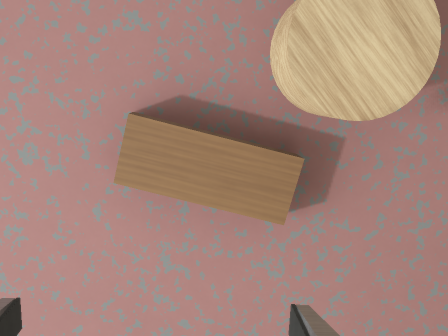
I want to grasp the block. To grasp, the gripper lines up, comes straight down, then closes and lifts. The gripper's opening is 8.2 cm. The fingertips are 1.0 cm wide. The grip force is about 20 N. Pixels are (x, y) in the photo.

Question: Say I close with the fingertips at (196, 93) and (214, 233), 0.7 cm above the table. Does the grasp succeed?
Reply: Yes
